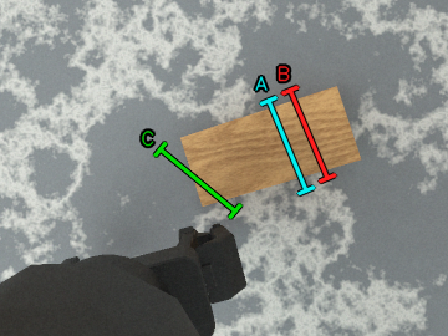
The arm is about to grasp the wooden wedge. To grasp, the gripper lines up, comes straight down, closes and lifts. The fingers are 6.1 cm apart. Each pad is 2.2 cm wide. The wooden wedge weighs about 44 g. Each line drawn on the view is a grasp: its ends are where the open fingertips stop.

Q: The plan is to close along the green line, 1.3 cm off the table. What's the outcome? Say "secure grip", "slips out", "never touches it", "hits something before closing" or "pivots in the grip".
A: never touches it
